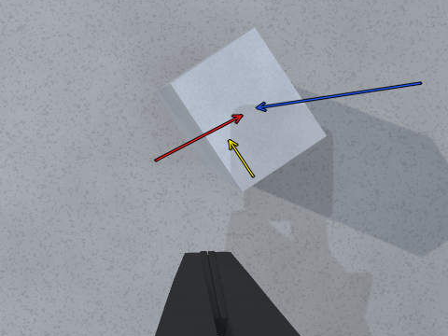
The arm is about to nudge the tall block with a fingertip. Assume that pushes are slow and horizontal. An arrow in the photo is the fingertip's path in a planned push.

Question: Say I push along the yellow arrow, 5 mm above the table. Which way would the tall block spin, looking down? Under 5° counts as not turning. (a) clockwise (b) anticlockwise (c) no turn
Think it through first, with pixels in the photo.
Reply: The push goes from (253, 176) to (229, 140).
In the photo, it goes mostly up.
The center of mass is at (223, 109). Projected to the push's height, it's at (208, 109).
The push's line passes through the center of mass.
Pushing up, through the center of mass, slides it with almost no turn.
Answer: c
